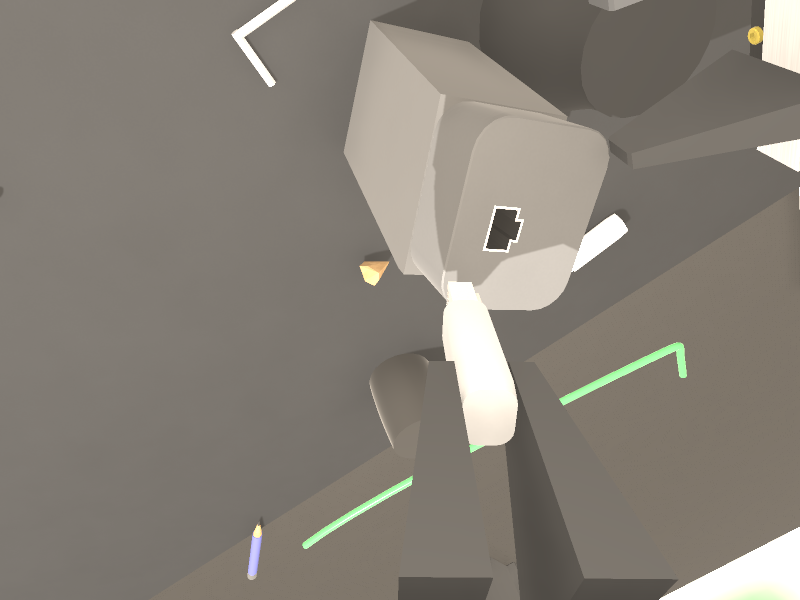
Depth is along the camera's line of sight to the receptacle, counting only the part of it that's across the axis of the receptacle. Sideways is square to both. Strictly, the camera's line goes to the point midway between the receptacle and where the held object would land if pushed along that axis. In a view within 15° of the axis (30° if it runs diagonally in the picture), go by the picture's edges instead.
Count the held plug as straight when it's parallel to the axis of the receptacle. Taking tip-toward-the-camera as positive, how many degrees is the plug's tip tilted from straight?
-17 degrees
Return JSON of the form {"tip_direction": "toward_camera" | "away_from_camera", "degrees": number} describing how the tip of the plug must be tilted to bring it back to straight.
{"tip_direction": "toward_camera", "degrees": 17}
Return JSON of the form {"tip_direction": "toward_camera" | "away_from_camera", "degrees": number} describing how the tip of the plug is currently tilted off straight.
{"tip_direction": "away_from_camera", "degrees": 17}
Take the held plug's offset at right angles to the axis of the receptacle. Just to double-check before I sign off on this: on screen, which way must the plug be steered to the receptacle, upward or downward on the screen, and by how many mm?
Upward, 23.3 mm
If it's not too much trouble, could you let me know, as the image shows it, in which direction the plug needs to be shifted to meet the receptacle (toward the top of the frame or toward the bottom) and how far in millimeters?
Toward the top of the frame, 23.3 mm
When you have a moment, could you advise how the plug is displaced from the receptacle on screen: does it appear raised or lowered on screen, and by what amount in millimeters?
Lowered, 23.3 mm
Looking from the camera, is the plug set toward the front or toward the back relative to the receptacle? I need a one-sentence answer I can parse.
It is set toward the front.
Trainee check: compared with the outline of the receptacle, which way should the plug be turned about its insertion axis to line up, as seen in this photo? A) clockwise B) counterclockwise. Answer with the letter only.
A
